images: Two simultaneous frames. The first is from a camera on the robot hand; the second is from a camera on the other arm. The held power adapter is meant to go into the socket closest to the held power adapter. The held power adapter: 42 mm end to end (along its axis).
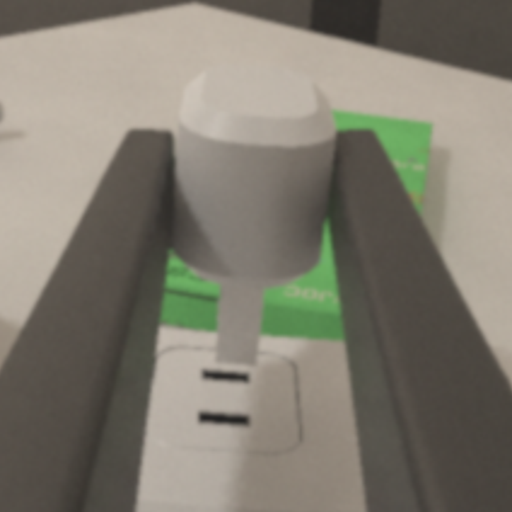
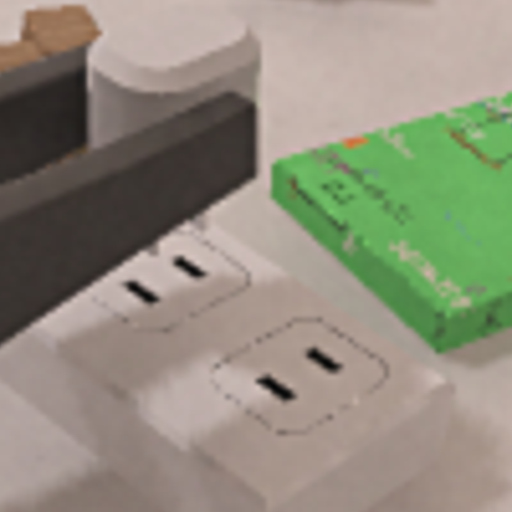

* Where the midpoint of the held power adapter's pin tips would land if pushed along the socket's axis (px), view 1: (231, 398)
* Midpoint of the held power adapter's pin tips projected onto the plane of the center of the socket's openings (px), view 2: (167, 282)
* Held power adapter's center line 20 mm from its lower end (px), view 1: (246, 228)
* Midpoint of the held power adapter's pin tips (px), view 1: (236, 342)
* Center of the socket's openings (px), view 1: (224, 396)
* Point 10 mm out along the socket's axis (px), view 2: (166, 237)
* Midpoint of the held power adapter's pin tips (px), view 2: (169, 237)
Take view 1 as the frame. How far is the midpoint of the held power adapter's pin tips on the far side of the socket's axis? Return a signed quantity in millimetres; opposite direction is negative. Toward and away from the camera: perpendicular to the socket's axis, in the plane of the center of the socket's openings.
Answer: -0.2
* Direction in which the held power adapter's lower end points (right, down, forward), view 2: [-0.10, 0.67, 0.73]
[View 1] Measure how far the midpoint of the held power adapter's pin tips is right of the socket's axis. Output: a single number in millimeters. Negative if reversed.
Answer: 1.0
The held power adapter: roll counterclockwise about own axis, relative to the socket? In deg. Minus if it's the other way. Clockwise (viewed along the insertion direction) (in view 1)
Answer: 0
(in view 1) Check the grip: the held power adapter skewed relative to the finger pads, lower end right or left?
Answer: Left
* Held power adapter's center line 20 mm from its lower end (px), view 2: (172, 146)
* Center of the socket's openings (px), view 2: (165, 279)
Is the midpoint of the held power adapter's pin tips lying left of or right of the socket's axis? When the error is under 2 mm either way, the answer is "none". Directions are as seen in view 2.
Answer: none
